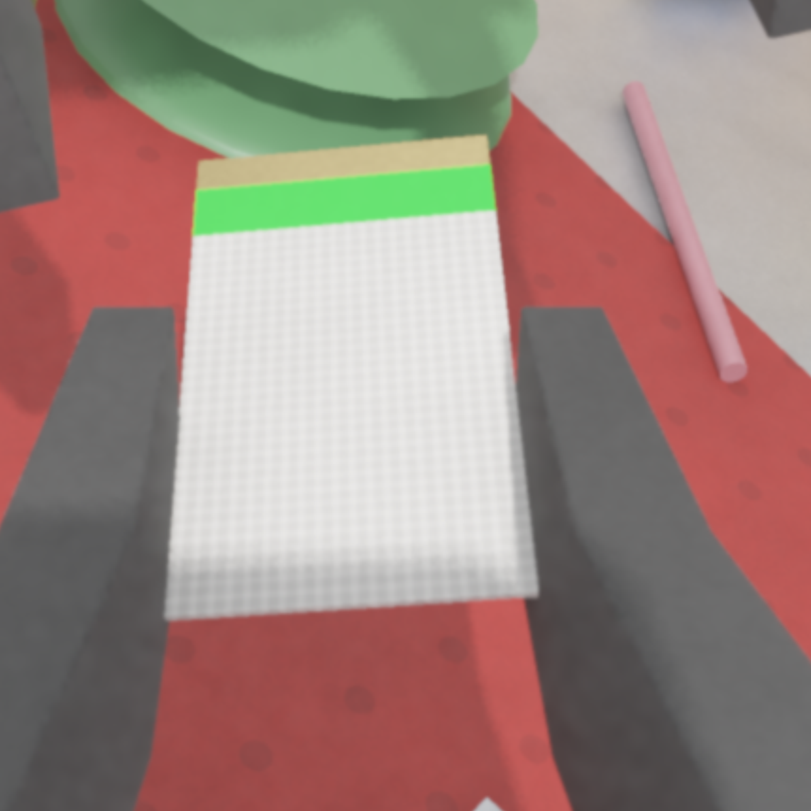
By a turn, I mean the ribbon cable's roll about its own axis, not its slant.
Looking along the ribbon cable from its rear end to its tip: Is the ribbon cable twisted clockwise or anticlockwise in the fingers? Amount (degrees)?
Anticlockwise, 7°
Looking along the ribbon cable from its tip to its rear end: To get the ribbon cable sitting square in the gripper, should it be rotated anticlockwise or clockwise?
Anticlockwise
